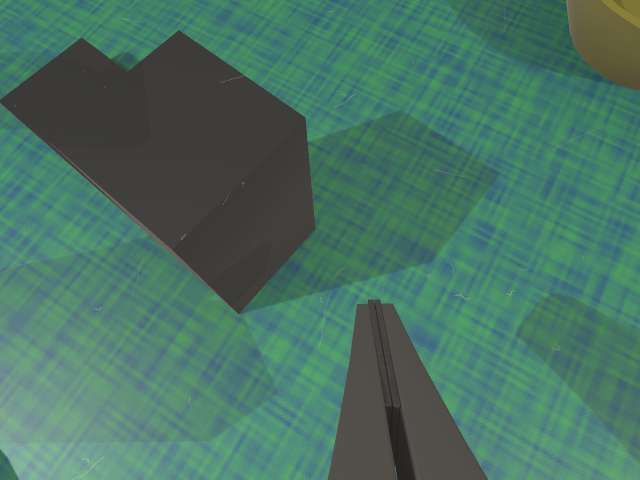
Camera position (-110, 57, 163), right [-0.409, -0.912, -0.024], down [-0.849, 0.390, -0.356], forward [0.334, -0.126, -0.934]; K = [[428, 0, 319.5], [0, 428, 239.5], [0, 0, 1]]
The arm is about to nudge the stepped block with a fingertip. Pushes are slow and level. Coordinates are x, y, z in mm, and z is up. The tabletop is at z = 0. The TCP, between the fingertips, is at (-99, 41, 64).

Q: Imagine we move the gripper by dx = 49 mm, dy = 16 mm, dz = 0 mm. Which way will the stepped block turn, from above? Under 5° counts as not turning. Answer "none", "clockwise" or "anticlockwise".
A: none
